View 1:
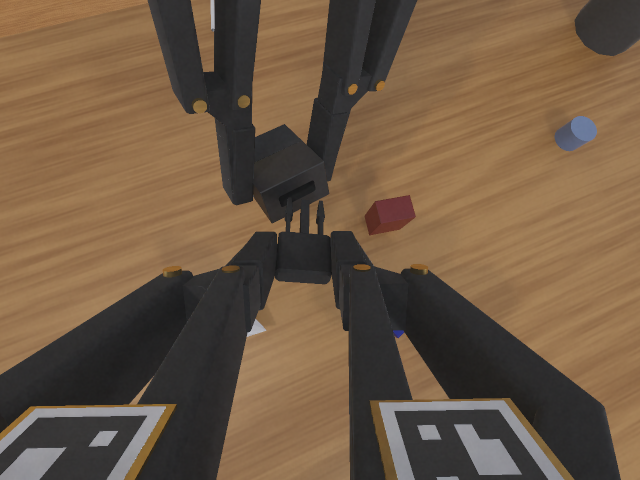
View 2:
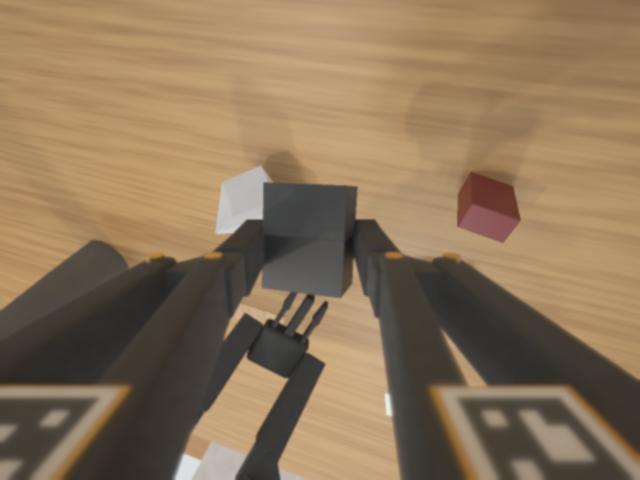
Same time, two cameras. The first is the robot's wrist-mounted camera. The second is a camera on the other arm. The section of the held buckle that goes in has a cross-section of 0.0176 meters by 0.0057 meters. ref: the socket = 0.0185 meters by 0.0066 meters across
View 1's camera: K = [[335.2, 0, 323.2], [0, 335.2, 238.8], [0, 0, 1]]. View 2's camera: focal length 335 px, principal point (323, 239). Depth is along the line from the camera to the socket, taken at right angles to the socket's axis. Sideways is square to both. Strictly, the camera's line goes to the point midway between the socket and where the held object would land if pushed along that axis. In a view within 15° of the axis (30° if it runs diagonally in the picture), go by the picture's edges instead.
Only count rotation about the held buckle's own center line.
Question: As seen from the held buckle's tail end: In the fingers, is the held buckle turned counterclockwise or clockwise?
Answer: clockwise
